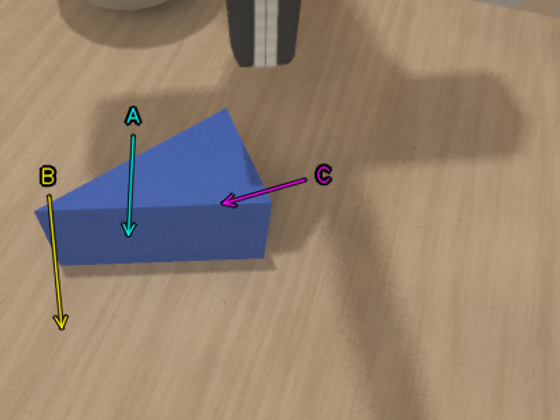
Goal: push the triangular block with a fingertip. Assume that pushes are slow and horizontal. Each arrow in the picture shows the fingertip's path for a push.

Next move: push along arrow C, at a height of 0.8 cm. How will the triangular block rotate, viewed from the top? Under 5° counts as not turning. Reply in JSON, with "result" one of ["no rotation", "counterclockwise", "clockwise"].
{"result": "no rotation"}
